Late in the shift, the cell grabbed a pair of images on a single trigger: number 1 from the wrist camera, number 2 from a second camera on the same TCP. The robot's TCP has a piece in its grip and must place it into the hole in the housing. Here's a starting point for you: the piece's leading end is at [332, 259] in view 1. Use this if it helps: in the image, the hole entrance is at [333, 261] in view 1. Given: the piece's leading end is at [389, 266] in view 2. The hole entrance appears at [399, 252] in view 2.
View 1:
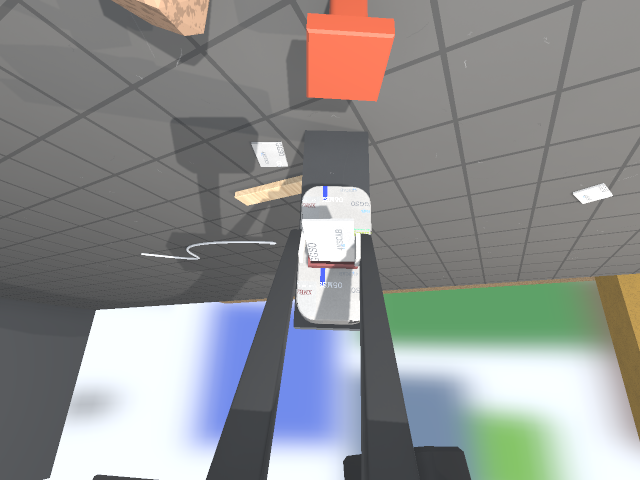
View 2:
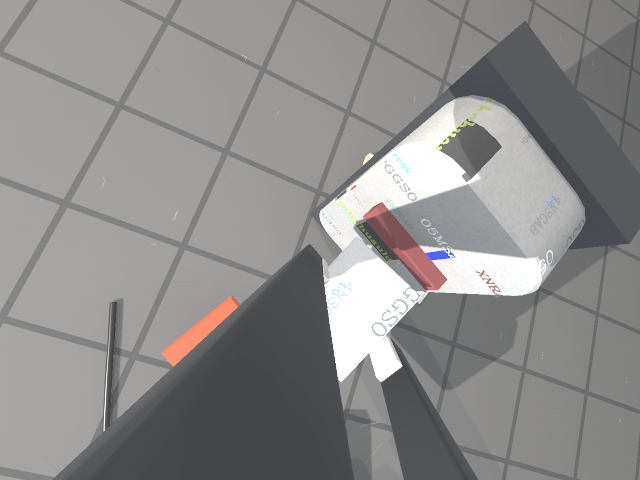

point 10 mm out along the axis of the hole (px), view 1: [333, 255]
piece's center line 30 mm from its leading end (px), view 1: [327, 223]
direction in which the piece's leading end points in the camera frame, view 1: [0.10, 0.62, 0.77]
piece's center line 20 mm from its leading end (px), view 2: [338, 321]
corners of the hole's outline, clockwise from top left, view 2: [367, 219], [372, 216], [431, 286], [424, 286]
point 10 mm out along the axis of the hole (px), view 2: [375, 277]
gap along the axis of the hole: 5.3 mm
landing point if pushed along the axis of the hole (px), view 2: [401, 253]
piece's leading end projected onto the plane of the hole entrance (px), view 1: [332, 262]

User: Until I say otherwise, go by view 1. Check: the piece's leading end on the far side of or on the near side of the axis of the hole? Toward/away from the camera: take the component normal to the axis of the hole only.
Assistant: near side

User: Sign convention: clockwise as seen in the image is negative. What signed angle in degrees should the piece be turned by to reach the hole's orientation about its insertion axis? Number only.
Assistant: 2

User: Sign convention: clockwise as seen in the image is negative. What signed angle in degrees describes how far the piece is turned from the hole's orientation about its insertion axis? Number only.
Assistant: -2

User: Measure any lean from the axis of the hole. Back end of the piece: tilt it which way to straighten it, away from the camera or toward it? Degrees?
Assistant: Toward the camera, 18°

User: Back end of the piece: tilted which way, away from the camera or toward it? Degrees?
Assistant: Away from the camera, 18°

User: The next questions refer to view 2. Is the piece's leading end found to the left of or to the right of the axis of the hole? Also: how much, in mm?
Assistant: right, 0.6 mm
